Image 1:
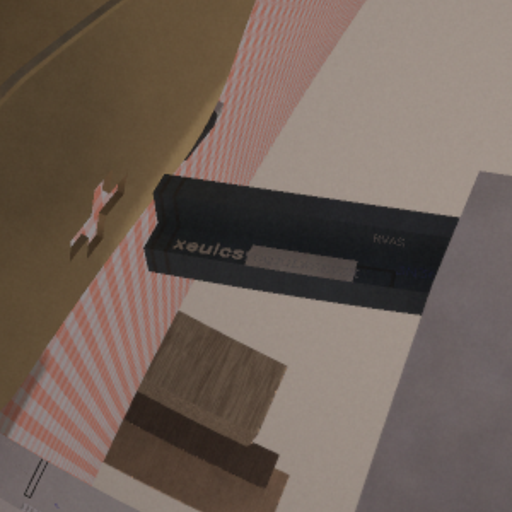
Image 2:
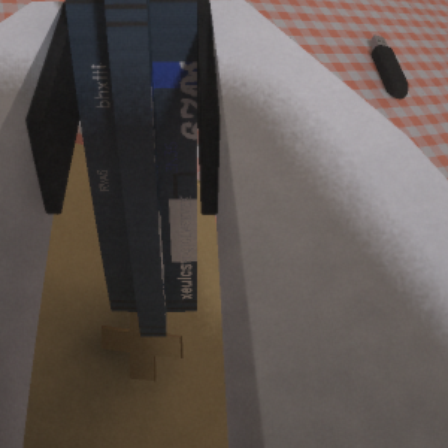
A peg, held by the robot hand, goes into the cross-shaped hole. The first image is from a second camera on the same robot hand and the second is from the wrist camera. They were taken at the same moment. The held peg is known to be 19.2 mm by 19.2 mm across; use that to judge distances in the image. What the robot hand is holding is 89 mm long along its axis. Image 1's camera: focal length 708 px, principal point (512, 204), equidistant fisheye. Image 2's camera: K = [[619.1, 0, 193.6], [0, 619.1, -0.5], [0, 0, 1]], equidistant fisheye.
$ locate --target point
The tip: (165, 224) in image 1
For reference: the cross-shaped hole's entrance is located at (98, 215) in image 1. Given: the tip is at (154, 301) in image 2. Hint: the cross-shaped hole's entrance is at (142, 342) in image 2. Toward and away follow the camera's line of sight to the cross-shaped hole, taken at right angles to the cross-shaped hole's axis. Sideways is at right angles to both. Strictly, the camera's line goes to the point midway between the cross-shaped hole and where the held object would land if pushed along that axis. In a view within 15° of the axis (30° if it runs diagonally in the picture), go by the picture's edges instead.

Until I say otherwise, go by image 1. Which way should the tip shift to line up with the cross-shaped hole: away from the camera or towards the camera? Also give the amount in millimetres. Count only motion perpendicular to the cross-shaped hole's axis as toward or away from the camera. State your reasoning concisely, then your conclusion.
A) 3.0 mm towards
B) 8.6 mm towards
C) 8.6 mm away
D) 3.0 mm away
Image 1: tip at (165, 224), cross-shaped hole at (98, 215)
Image 2: tip at (154, 301), cross-shaped hole at (142, 342)
Let g be the gap along the axis, d the offset away from image 1's camera, and s the offset downward in image 1
s ≈ -4.6 mm
In image 1 it looks 11.8 mm out along the axis: 0.96 g + 0.28 d = 11.8
In image 2 it looks 9.3 mm out along the axis: 0.47 g + 0.83 d - 0.31 s = 9.3
Solving: g = 11.4 mm, d = 3.0 mm
Answer: A

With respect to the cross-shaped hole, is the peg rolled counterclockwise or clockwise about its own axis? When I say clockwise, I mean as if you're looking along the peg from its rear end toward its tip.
clockwise

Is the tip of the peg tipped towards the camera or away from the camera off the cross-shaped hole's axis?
away
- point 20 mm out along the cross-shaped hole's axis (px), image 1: (191, 267)
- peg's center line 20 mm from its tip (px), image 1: (266, 241)
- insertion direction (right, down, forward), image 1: [-0.86, -0.46, -0.22]
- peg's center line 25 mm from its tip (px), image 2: (148, 232)
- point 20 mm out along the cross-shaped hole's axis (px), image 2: (168, 307)
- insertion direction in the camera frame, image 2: [-0.33, 0.78, 0.52]
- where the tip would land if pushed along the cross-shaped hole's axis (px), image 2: (140, 322)
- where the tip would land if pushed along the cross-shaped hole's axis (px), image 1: (114, 196)
